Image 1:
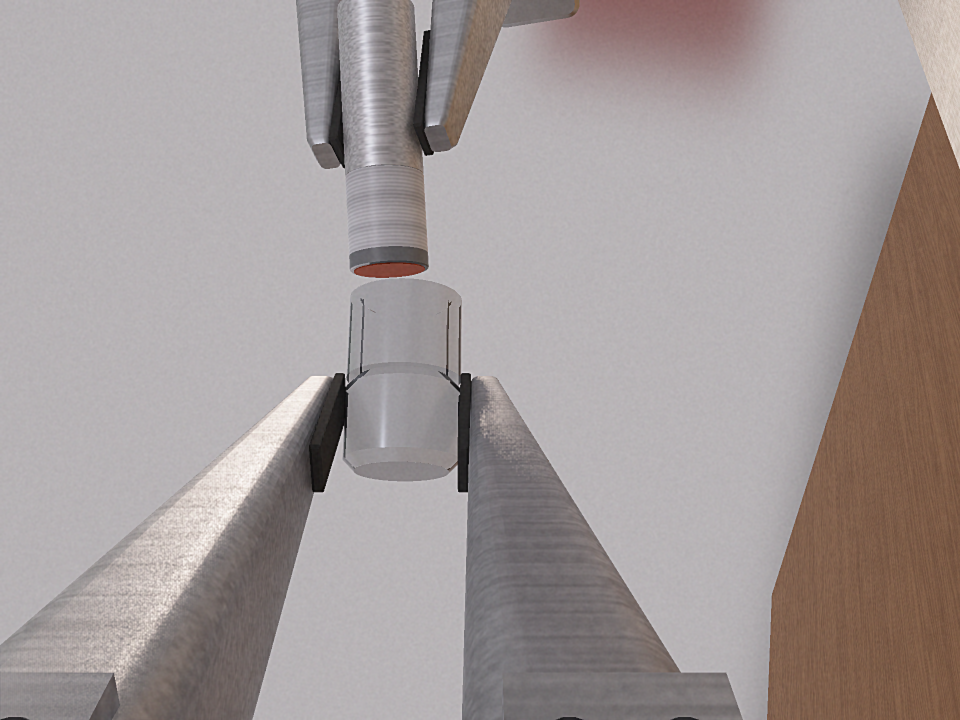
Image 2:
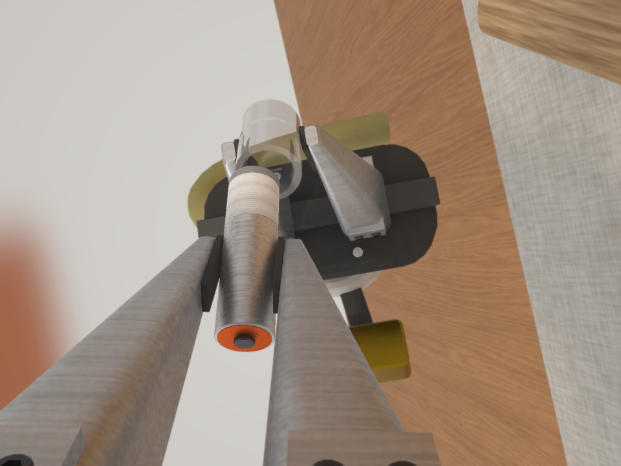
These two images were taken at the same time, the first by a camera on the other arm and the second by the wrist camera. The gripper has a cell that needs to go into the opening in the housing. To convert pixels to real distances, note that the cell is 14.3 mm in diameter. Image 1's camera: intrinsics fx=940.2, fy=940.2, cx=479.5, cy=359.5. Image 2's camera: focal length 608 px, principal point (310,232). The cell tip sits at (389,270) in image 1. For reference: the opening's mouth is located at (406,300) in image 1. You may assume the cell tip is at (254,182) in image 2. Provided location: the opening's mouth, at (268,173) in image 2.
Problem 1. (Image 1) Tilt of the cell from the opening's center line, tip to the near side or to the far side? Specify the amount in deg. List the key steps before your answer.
Tip at (389,270)
30 mm back along its center line: (381,110)
If it were straight, that would be at (394,127)
The difference has a component of 19.6 px to the near side
At about 2.98 px/mm, that's 19.6 / 2.98 = 6.6 mm
Its rear end leans asin(6.6 / 30) = 13° that way, so its tip points to the far side
Answer: 13° to the far side
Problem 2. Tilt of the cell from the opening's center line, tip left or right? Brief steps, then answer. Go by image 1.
Tip at (389,270)
30 mm back along its center line: (381,110)
If it were straight, that would be at (394,127)
The difference has a component of 13.1 px left
At about 5.35 px/mm, that's 13.1 / 5.35 = 2.4 mm
Its rear end leans asin(2.4 / 30) = 5° that way, so its tip points right
Answer: right
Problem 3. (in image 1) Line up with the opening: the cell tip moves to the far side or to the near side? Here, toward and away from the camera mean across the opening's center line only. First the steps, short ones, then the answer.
Image 1: tip at (389,270), opening at (406,300)
Image 2: tip at (254,182), opening at (268,173)
Let g be the gap along the axis, d the offset away from image 1's camera, and s the offset to the right in image 1
s ≈ -3.1 mm
In image 1 it looks 5.3 mm out along the axis: 0.93 g - 0.38 d = 5.3
In image 2 it looks 2.8 mm out along the axis: 0.54 g - 0.78 d - 0.32 s = 2.8
Solving: g = 6.6 mm, d = 2.3 mm
Answer: near side
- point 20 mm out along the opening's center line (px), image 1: (408,199)
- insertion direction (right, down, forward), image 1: [0.00, 0.95, -0.32]
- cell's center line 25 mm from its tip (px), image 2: (250,253)
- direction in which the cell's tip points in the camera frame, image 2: [-0.01, -0.79, 0.62]
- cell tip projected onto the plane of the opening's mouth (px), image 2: (255,169)
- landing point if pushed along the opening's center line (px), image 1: (388,305)
